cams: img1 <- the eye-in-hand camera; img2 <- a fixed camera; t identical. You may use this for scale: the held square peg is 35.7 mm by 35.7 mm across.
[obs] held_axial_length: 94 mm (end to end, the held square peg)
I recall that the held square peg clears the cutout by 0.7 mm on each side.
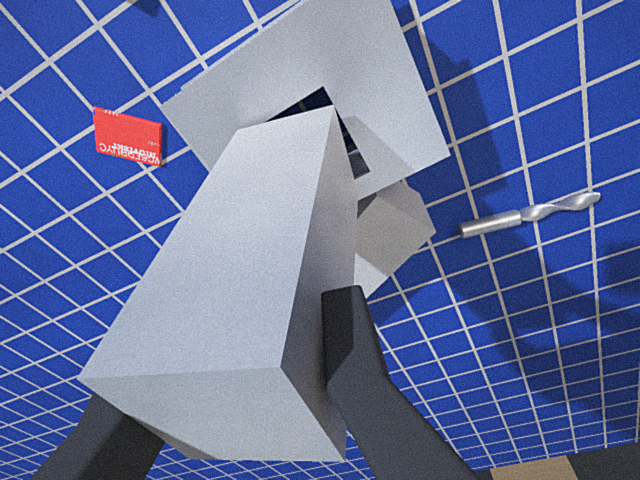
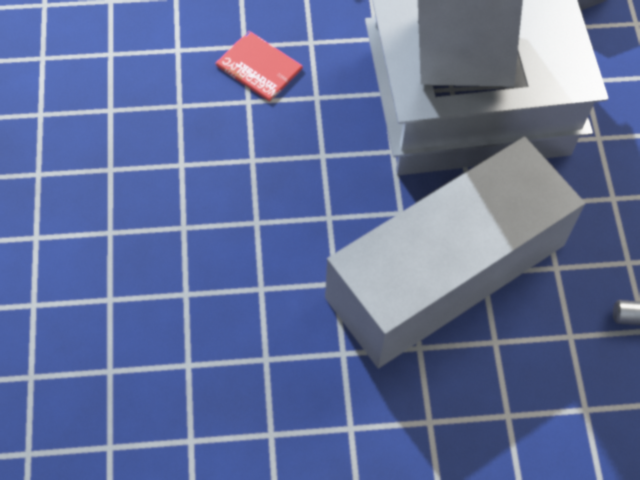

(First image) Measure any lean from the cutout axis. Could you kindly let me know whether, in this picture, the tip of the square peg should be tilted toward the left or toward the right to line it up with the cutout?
The tip should be tilted toward the left.

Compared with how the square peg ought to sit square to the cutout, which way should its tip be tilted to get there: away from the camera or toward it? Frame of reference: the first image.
Away from the camera

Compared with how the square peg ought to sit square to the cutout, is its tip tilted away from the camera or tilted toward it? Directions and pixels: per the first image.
Toward it

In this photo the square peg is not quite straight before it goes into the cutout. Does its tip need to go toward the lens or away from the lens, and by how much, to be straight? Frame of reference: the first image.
Away from the lens, 4°

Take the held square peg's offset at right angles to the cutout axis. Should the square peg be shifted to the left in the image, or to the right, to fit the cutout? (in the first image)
It should be shifted to the right.

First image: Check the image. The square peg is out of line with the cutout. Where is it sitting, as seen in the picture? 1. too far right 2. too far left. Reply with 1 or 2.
2

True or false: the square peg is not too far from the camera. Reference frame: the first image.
False

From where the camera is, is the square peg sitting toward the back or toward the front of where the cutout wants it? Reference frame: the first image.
back

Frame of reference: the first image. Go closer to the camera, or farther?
Closer.

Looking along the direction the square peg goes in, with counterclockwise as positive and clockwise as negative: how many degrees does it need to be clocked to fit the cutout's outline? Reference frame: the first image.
14°

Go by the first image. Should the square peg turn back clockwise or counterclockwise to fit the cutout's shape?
counterclockwise
